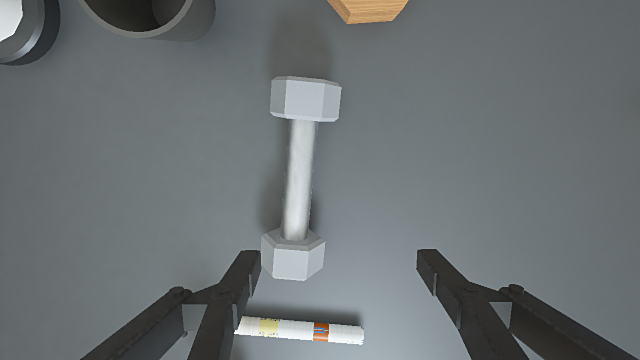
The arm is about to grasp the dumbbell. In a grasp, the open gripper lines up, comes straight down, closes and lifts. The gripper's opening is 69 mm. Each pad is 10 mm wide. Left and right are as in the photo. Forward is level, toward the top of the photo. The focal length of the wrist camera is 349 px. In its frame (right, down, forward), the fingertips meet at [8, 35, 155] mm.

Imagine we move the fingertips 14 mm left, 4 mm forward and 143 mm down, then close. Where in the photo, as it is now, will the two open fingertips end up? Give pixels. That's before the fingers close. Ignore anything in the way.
[270, 182] and [352, 182]

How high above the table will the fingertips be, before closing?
23 mm

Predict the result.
It's held firmly, and lifts cleanly.

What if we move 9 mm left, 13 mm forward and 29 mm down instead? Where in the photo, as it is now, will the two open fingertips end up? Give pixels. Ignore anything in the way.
[251, 213] and [385, 213]

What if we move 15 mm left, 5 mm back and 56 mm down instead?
[250, 228] and [365, 228]

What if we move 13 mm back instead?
[262, 287] and [414, 286]

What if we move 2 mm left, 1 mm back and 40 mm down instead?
[269, 230] and [393, 230]
